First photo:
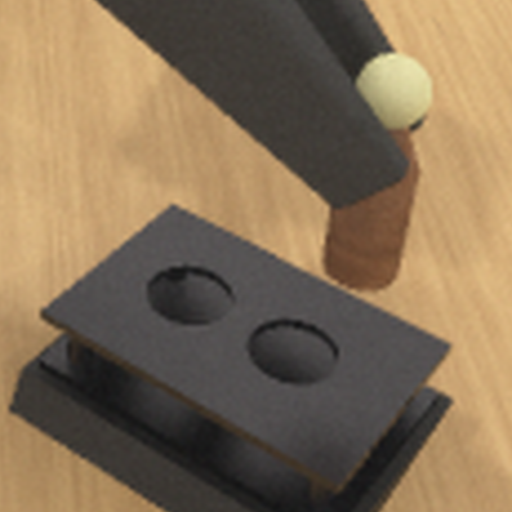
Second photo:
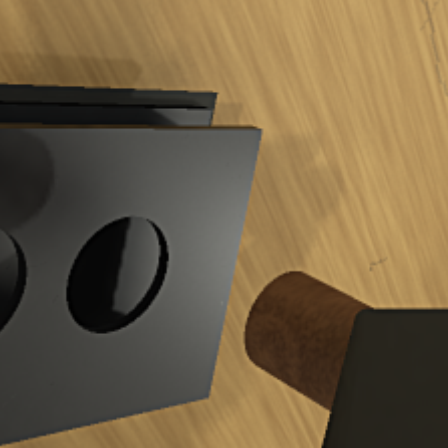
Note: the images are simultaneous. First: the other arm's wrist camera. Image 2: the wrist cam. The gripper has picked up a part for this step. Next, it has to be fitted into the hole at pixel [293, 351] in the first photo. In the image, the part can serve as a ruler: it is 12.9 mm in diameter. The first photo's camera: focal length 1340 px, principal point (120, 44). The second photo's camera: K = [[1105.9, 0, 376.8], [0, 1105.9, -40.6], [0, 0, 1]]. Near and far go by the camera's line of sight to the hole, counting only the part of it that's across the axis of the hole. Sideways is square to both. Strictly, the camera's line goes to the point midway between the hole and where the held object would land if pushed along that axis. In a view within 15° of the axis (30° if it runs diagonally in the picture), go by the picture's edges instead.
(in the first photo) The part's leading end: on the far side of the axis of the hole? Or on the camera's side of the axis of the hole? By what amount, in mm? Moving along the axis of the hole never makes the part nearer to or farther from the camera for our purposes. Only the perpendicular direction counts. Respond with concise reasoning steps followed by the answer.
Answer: The first photo: leading end at (359, 267), hole at (293, 351)
The second photo: leading end at (280, 318), hole at (119, 274)
Let g be the gap along the axis, d the offset away from the first photo's camera, and s the offset to the right in the first photo
s ≈ 8.7 mm
In the first photo it looks 15.7 mm out along the axis: 0.73 g + 0.68 d - 0.02 s = 15.7
In the second photo it looks 20.6 mm out along the axis: 0.67 g - 0.58 d + 0.46 s = 20.6
Solving: g = 23.3 mm, d = -1.7 mm
Final answer: 1.7 mm to the camera's side
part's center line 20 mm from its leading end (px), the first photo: (377, 172)
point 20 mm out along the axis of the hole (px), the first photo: (307, 265)
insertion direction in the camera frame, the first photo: [-0.05, 0.85, 0.52]
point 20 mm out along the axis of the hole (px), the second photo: (209, 330)
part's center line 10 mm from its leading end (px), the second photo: (334, 348)
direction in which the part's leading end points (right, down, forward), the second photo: [-0.73, -0.16, 0.67]
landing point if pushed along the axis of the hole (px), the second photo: (171, 257)
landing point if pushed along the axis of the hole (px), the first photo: (340, 368)
